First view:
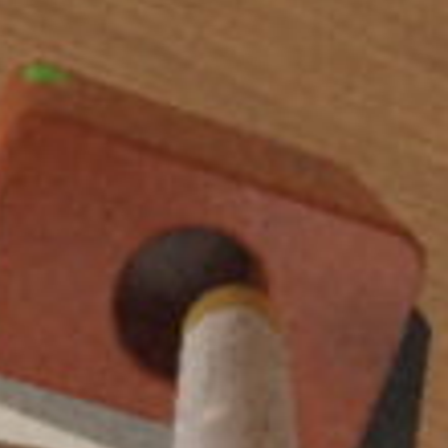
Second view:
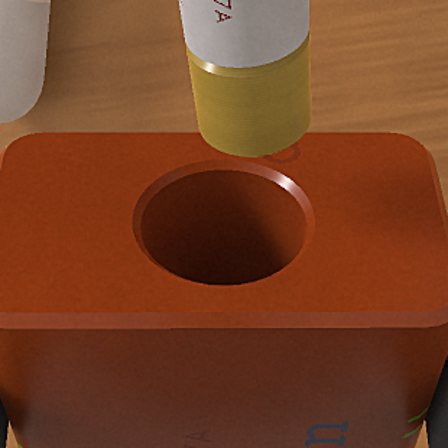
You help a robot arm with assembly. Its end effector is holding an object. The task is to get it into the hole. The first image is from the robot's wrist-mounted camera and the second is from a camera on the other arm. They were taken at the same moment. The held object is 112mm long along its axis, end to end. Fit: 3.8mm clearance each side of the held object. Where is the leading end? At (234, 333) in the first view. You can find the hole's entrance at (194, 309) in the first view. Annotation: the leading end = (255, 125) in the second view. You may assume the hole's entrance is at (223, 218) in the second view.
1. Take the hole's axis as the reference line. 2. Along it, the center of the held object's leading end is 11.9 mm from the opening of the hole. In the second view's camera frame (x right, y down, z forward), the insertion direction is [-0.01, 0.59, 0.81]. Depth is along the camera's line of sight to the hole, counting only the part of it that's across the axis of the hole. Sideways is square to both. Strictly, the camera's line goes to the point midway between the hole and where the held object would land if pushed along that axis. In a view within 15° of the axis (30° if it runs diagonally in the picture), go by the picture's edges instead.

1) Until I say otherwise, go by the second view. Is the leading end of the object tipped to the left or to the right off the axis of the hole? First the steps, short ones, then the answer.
Leading end at (255, 125)
10 mm back along its center line: (247, 40)
If it were straight, that would be at (258, 37)
The difference has a component of 11.1 px to the left
At about 10.47 px/mm, that's 11.1 / 10.47 = 1.1 mm
Its back end leans asin(1.1 / 10) = 6° that way, so its leading end points to the right
So: right
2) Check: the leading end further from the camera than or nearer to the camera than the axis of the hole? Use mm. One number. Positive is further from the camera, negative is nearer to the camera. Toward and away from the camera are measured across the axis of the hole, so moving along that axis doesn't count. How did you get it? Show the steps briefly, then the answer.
The second view: leading end at (255, 125), hole at (223, 218)
The first view: leading end at (234, 333), hole at (194, 309)
Let g be the gap along the axis, d the offset away from the second view's camera, and s the offset to the right in the second view
s ≈ 3.3 mm
In the second view it looks 9.6 mm out along the axis: 0.74 g + 0.68 d - 0.01 s = 9.6
In the first view it looks 4.3 mm out along the axis: 0.27 g - 0.74 d + 0.62 s = 4.3
Solving: g = 11.8 mm, d = 1.3 mm
So: 1.3
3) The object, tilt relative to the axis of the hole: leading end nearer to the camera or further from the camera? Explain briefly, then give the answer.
If it were straight, the object would be seen about 53° from end-on
It's seen about 52° from end-on
Its back end leans 53 - 52 = 1° nearer to the camera, so its leading end points further from the camera
So: further
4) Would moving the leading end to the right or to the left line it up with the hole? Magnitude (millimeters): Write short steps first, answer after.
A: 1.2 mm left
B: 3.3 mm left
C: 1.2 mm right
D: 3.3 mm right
Leading end at (255, 125), hole at (223, 218)
Gap along the axis ≈ 11.9 mm
Pushed straight in, it lands at (252, 211)
Its miss has a component of 28.1 px to the right
Scale that way ≈ 8.62 px/mm
Offset = 28.1 / 8.62 = 3.3 mm
So: B
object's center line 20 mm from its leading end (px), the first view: (234, 383)
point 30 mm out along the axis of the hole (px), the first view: (221, 380)
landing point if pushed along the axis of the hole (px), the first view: (223, 307)
